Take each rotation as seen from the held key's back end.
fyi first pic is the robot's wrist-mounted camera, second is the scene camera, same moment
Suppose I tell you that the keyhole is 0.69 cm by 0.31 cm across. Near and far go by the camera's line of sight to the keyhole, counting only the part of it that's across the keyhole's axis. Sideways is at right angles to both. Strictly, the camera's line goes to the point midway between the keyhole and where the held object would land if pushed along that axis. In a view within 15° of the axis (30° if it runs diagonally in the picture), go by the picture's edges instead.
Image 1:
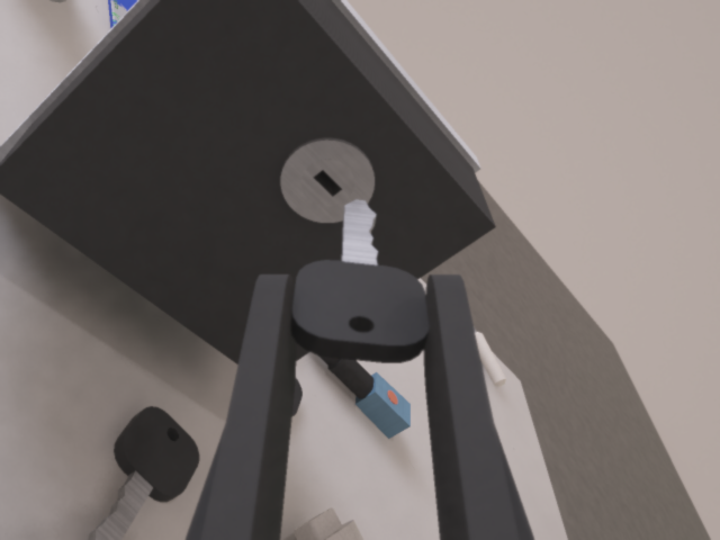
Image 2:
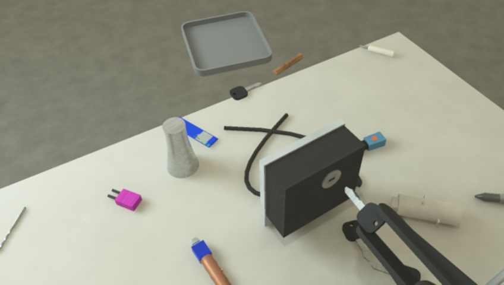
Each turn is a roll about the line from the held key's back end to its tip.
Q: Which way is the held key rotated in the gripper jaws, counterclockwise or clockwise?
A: Clockwise
